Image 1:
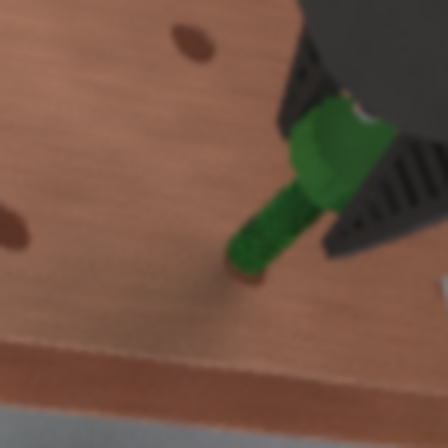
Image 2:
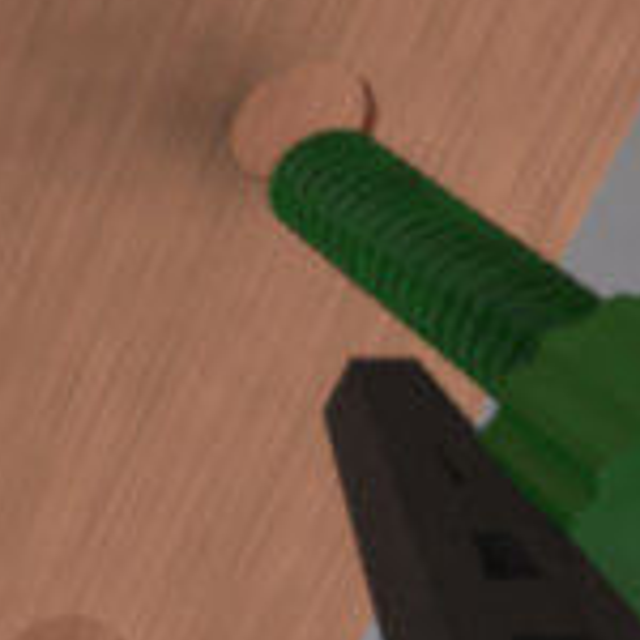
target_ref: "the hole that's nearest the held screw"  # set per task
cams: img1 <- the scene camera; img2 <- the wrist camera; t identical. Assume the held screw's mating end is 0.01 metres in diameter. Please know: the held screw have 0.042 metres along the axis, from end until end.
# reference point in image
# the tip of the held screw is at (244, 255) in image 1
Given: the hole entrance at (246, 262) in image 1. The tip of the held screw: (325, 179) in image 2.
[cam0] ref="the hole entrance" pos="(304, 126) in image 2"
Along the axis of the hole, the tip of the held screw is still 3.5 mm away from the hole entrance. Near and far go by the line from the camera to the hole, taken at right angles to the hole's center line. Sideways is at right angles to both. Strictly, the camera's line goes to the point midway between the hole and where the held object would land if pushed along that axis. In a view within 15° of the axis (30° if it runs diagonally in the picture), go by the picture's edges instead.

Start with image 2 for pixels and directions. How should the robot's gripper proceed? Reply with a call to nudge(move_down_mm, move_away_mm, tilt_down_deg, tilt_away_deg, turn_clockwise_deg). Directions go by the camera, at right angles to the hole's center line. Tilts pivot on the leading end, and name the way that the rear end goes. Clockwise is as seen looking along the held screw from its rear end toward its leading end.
nudge(-2.2, -2.0, 1, -1, 0)
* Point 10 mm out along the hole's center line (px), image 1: (272, 237)
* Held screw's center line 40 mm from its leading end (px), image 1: (354, 154)
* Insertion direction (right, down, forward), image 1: [-0.53, 0.45, 0.72]
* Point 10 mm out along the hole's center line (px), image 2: (380, 184)
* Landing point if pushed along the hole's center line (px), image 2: (300, 159)
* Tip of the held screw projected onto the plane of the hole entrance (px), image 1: (235, 264)
